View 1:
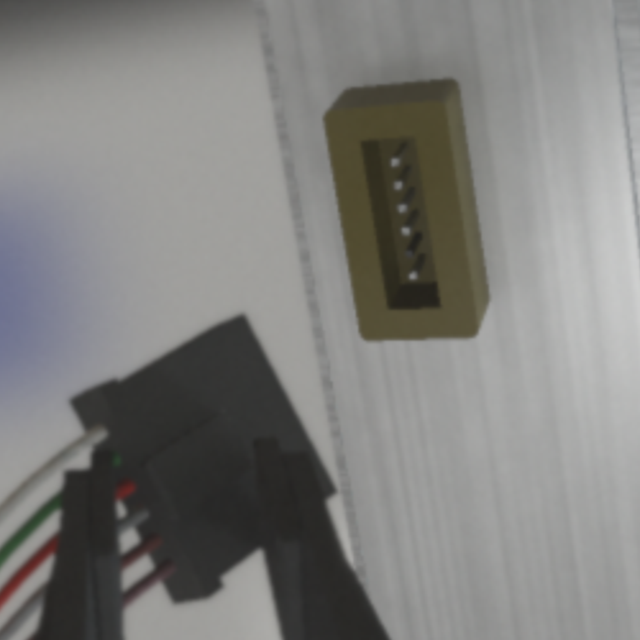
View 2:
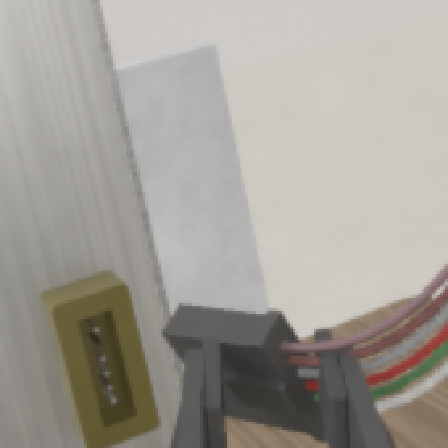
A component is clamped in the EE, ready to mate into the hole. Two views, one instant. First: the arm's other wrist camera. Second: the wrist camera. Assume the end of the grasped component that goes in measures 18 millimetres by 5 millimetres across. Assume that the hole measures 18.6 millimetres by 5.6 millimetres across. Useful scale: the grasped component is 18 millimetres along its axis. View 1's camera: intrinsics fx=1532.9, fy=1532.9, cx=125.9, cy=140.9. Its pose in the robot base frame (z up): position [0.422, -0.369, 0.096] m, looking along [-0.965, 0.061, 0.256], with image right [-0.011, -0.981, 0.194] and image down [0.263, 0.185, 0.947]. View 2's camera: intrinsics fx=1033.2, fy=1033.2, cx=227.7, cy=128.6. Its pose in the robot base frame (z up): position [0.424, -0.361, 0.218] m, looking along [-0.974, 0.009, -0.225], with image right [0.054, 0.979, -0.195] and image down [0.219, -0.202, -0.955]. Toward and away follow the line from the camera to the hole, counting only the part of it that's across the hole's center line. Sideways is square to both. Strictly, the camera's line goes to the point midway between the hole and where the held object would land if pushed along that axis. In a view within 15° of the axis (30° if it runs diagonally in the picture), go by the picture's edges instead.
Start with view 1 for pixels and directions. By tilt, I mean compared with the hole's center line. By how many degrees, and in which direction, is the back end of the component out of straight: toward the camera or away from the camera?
17°, away from the camera

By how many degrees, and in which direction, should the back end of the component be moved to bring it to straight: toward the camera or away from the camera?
17°, toward the camera

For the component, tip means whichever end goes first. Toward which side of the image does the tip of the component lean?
Right

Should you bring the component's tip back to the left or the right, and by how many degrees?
The left, 21°

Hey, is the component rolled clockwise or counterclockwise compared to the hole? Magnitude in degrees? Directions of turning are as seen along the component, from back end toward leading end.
25° counterclockwise

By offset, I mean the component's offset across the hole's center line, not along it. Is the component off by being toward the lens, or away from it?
Away from the lens, 10.7 mm.

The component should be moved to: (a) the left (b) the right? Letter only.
b

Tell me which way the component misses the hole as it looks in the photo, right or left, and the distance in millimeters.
Left, 1.8 millimeters
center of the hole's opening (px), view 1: (401, 225)
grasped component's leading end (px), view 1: (277, 405)
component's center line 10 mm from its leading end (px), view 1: (200, 455)
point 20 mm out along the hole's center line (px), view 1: (357, 305)
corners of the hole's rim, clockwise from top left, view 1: (360, 140), (414, 136), (441, 308), (387, 310)
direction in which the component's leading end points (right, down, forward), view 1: [0.73, -0.33, 0.60]
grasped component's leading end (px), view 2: (200, 360)
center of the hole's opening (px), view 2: (107, 369)
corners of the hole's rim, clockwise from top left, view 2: (77, 321), (111, 309), (137, 415), (104, 428)
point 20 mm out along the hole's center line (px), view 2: (149, 418)
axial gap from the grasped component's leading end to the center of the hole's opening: 24.4 mm
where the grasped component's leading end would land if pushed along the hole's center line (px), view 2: (143, 308)
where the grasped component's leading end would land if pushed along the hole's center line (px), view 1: (339, 297)

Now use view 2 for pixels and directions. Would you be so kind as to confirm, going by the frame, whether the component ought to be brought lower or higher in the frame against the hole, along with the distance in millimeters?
Lower, 9.1 mm

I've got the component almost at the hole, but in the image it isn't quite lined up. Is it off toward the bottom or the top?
top

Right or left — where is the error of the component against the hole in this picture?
Right
